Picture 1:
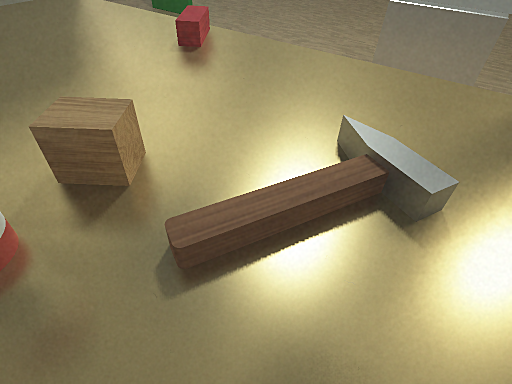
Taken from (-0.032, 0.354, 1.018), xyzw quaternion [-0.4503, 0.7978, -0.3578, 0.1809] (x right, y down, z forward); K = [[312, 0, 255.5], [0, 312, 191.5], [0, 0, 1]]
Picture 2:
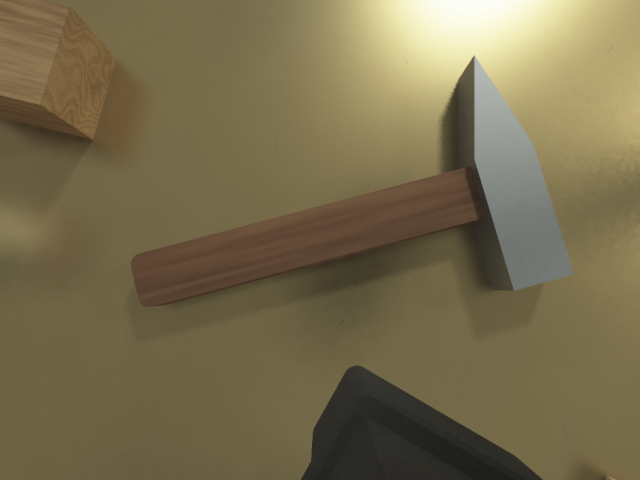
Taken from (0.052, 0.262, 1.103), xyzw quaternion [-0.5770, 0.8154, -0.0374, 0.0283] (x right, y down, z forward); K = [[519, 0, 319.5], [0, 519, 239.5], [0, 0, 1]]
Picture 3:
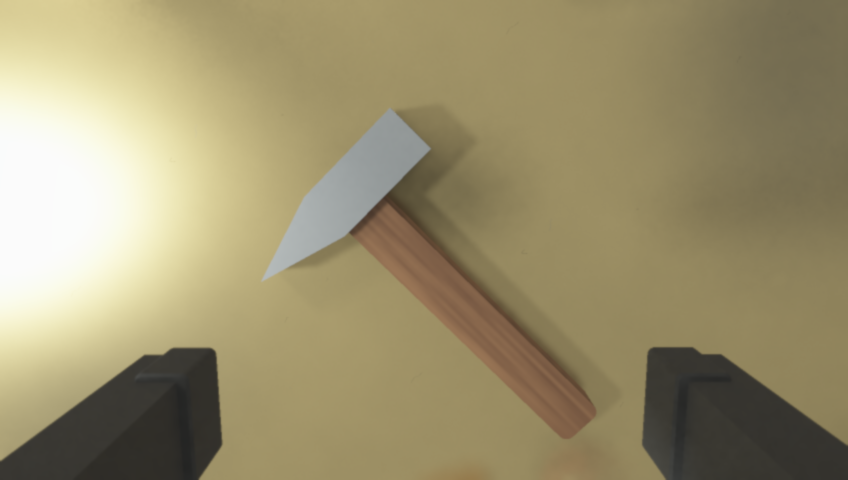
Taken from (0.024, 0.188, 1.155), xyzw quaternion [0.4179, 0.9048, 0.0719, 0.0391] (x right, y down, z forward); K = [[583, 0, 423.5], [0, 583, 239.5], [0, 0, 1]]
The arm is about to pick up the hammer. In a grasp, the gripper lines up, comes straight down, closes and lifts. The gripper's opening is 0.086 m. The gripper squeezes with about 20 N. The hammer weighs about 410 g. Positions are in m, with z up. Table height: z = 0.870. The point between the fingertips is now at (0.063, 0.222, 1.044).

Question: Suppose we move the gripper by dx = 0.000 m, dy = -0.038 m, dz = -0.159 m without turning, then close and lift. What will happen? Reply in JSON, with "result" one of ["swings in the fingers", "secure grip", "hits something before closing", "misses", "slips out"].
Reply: {"result": "secure grip"}

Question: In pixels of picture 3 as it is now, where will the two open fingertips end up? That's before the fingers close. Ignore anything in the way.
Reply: (277, 202) and (461, 201)
